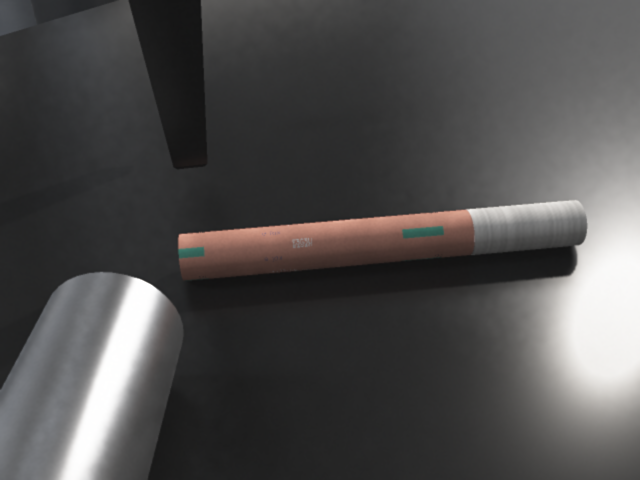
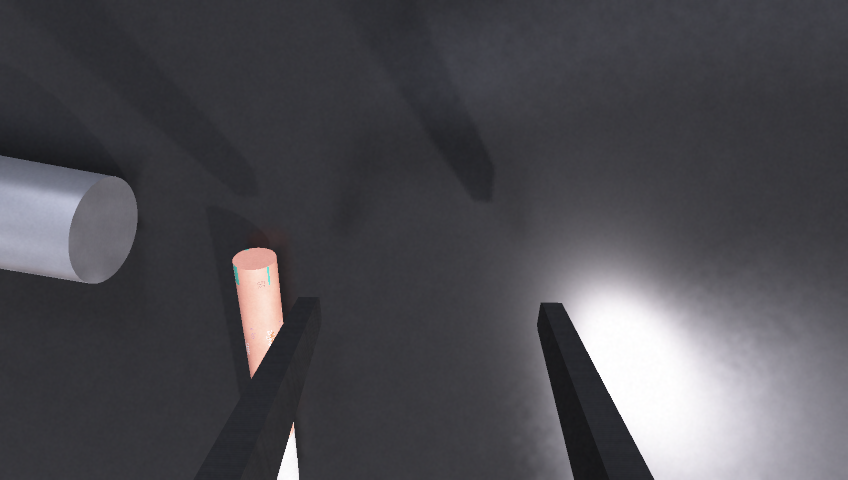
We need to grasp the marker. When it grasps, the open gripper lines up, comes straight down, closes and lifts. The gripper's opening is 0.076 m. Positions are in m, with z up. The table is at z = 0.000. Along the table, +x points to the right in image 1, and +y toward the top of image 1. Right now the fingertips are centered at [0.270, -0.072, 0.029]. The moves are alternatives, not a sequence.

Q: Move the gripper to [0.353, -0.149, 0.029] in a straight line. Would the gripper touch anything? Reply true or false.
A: false

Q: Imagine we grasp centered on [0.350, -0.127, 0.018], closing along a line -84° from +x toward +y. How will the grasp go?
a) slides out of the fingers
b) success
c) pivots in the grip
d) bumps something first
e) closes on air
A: e

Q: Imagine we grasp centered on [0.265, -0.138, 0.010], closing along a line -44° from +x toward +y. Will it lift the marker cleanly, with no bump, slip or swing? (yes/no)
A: no

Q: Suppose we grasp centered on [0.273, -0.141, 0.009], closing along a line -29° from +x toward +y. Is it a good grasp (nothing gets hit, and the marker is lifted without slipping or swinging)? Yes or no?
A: No

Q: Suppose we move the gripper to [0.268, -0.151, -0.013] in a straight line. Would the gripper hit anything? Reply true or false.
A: true

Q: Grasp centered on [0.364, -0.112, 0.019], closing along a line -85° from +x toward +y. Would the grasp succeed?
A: No
